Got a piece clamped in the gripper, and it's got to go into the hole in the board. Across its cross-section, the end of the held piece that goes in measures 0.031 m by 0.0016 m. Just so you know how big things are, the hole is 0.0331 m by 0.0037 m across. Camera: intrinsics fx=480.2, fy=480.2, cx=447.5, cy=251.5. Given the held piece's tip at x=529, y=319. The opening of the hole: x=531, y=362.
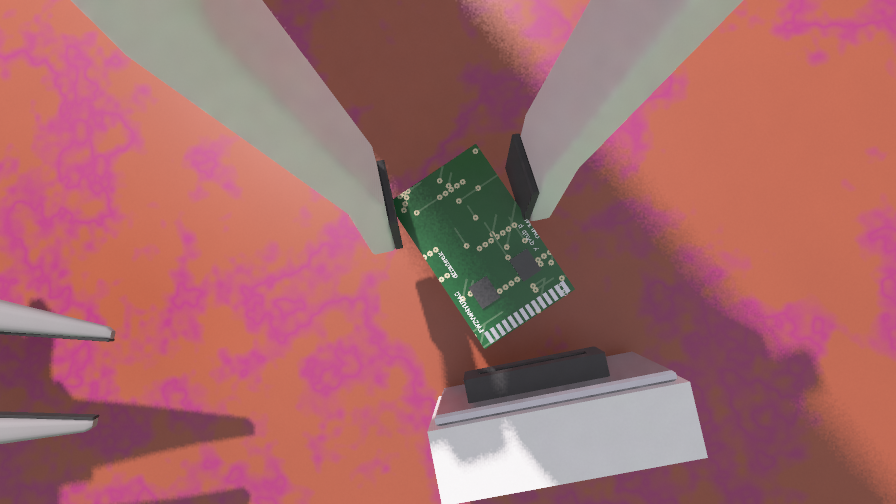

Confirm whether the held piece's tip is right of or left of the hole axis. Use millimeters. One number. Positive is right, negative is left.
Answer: 2.2

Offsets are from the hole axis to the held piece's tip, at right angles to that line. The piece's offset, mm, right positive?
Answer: 2.2 mm

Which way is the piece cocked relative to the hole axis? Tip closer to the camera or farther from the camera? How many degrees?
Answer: 3.3° farther

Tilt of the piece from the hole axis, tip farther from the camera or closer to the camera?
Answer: farther

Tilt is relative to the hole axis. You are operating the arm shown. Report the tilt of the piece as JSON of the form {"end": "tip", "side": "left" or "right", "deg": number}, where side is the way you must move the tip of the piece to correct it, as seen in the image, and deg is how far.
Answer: {"end": "tip", "side": "left", "deg": 21.8}

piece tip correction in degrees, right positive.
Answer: -21.8

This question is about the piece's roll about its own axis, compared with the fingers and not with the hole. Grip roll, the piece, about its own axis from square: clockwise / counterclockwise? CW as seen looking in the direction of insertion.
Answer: clockwise

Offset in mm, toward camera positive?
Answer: 12.5 mm

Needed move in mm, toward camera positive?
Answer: -12.5 mm

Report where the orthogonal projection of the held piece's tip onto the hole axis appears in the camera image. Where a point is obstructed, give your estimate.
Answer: x=521, y=316

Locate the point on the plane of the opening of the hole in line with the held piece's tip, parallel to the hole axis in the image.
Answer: x=540, y=369
